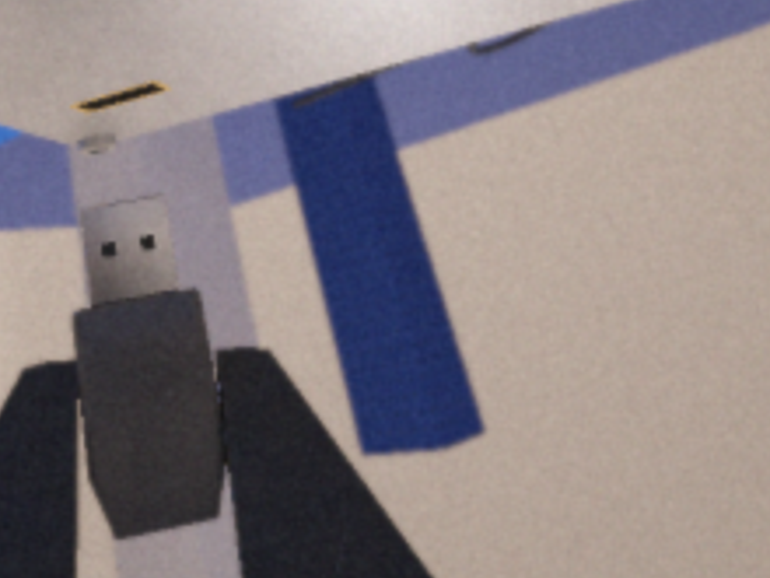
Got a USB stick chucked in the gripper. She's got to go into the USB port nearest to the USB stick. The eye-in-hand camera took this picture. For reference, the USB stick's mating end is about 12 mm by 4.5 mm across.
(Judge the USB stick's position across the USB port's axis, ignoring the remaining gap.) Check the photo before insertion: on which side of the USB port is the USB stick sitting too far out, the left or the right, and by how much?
The left, 1.9 mm
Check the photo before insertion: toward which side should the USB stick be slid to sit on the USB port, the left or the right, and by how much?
The right, 1.9 mm
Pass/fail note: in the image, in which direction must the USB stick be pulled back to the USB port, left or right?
Right
